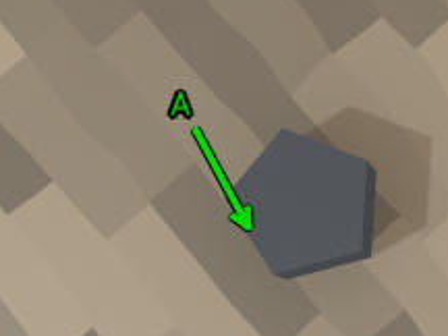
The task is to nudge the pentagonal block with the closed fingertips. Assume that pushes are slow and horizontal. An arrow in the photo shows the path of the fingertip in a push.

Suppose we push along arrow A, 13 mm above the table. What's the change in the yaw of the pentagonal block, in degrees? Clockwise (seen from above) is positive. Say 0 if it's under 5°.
-39
